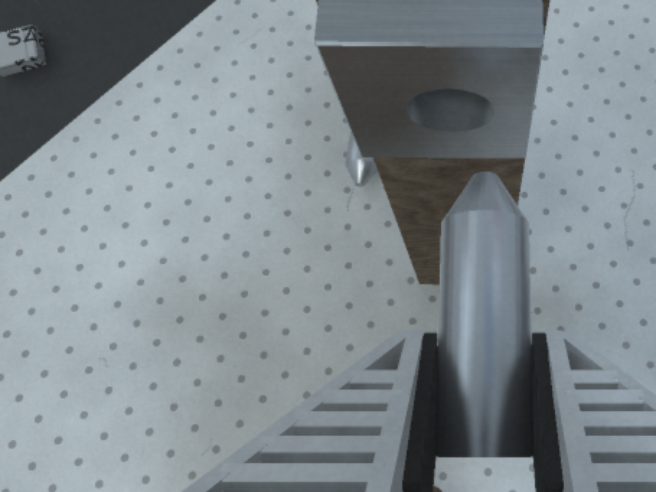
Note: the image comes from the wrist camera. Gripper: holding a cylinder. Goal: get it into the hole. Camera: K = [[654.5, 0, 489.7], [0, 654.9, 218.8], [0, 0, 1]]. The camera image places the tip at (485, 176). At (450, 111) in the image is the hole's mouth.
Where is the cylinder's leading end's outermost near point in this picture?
(485, 171)
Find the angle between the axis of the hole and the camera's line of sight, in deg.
61
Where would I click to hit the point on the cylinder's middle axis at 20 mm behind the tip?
(484, 308)
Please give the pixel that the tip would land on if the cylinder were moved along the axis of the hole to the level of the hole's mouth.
(485, 117)
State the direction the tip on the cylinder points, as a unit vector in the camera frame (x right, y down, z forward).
[0.00, -0.94, 0.33]
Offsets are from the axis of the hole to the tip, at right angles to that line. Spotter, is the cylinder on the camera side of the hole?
No
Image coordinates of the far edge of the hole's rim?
(451, 131)
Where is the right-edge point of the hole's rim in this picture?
(494, 112)
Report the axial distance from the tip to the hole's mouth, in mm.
9.9
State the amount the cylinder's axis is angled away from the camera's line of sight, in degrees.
67
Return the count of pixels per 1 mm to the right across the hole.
6.6
